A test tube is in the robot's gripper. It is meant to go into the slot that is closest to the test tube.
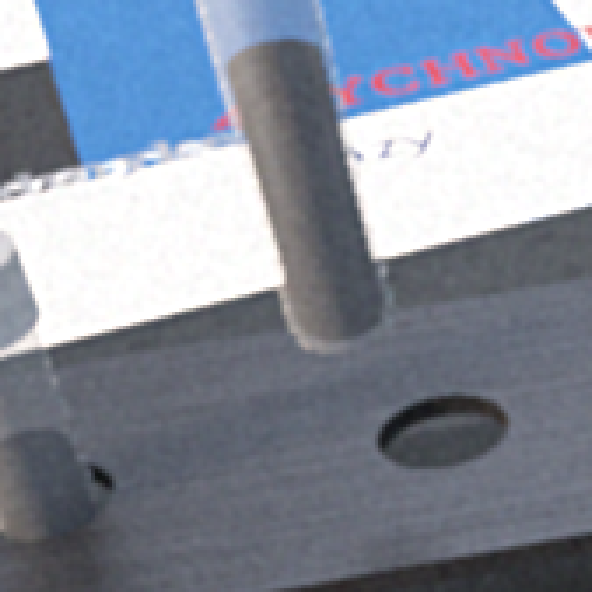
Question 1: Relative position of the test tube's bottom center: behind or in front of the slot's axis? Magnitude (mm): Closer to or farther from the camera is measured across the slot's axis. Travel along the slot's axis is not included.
in front, 3 mm
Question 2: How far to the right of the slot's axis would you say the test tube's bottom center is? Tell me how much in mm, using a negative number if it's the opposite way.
-6
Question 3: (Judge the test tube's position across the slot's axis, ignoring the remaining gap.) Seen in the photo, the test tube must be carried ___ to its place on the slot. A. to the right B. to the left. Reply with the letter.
A
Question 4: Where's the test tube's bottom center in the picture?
(345, 328)
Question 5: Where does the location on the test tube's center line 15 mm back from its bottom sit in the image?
(299, 155)
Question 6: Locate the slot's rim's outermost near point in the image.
(453, 466)
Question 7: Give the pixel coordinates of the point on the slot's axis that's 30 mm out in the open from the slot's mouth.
(364, 100)
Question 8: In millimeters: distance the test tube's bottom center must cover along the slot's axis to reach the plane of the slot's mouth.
13 mm
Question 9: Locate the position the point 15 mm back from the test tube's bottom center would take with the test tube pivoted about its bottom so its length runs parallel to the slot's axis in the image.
(299, 155)
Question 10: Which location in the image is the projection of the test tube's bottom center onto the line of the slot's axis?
(410, 296)
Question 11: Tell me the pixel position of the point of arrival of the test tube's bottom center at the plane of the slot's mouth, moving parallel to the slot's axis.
(381, 464)
